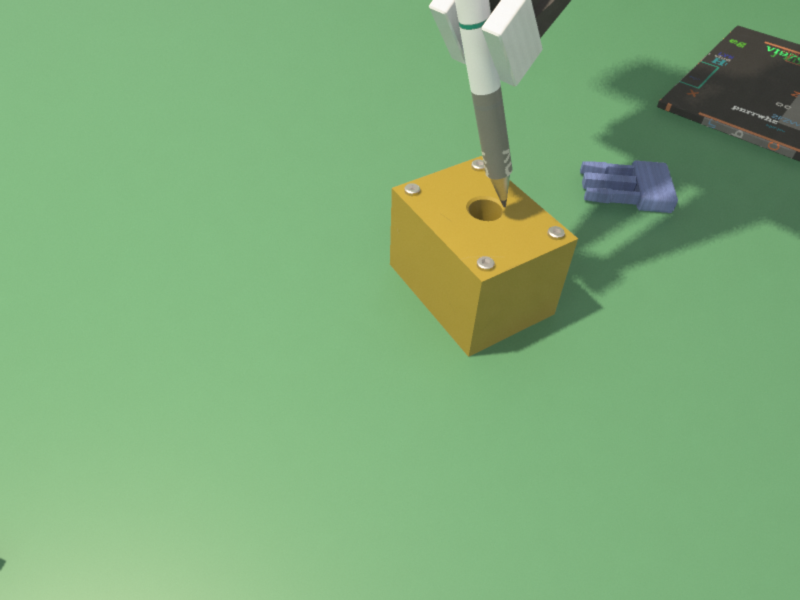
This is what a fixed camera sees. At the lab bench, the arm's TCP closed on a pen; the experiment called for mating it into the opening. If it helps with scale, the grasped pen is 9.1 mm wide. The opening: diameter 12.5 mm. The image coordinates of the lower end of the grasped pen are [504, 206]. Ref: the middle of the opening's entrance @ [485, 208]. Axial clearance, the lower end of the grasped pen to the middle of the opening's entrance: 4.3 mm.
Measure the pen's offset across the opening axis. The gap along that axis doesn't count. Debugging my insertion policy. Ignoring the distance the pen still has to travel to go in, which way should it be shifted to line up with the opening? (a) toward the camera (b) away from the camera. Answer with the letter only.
b
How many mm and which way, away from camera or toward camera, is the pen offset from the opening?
3.0 mm toward the camera.
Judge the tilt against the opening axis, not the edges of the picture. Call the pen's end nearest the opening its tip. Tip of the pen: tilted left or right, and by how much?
Right by 15°
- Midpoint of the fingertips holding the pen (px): [473, 48]
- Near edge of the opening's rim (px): [483, 219]
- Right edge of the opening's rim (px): [503, 211]
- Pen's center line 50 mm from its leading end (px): [484, 76]
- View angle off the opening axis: 51°
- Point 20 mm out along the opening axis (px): [493, 162]
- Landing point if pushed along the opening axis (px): [502, 216]
